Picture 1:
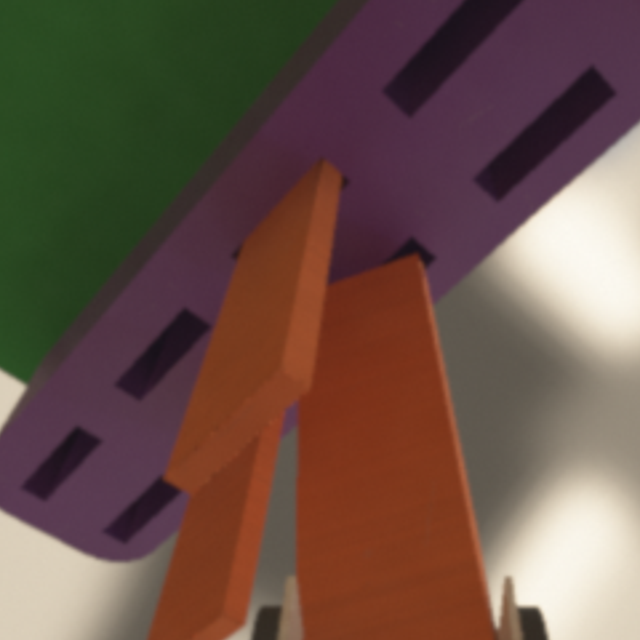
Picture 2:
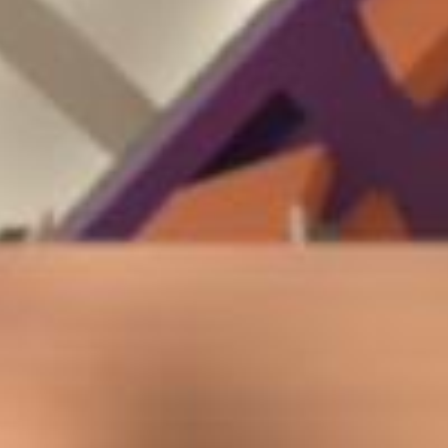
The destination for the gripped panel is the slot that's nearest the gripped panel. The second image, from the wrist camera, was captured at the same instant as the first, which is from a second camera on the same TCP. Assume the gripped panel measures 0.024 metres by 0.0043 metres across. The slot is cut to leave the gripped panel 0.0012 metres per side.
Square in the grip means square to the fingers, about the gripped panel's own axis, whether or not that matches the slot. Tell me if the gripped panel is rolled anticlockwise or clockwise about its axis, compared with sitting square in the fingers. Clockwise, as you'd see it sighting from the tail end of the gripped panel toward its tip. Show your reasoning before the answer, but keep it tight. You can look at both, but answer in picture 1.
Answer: Across its tip, its midline runs from [302, 303] to [421, 262]
Square in the fingers, that would run from [297, 286] to [424, 279]
So it's rolled about 19° anticlockwise
=> anticlockwise
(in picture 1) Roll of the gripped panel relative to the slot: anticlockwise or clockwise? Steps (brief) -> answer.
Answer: Across its tip, its midline runs from [302, 303] to [421, 262]
Matched to the slot, that would run from [320, 322] to [405, 241]
So it's rolled about 27° clockwise
=> clockwise
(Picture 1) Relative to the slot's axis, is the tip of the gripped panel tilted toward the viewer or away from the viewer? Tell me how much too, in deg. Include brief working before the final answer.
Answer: If it were straight, the gripped panel would be seen about 30° from end-on
It's seen about 34° from end-on
Its tail end leans 34 - 30 = 4° away from the viewer, so its tip points toward the viewer
=> toward, 4 degrees
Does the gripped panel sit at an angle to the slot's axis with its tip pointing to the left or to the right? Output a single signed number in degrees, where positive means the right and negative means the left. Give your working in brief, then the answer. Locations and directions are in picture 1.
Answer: Tip at [361, 282]
50 mm back along its center line: [379, 481]
If it were straight, that would be at [347, 461]
The difference has a component of 33.8 px to the right
At about 7.1 px/mm, that's 33.8 / 7.1 = 4.8 mm
Its tail end leans asin(4.8 / 50) = 6° that way, so its tip points to the left
=> -6
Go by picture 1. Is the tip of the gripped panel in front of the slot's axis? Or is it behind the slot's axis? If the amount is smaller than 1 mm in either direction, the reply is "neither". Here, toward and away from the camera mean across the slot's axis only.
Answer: in front
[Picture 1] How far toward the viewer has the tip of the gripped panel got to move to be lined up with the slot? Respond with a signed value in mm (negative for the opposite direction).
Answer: -2.4
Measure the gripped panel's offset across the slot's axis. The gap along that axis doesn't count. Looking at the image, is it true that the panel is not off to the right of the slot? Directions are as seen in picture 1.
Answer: Yes
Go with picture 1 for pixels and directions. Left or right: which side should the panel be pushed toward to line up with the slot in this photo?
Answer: right
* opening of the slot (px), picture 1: [376, 292]
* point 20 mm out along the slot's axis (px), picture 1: [373, 351]
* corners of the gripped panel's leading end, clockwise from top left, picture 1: [298, 294], [417, 253], [424, 271], [307, 311]
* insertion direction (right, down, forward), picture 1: [0.00, -0.61, 0.79]
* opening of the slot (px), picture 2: [235, 162]
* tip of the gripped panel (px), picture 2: [254, 180]
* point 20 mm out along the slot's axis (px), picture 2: [232, 194]
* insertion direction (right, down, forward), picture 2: [0.00, -0.34, 0.94]
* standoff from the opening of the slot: 1.0 mm
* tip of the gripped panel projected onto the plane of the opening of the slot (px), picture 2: [254, 178]
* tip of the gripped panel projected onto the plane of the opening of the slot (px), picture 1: [361, 280]
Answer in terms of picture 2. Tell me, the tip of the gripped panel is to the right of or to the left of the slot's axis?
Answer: right
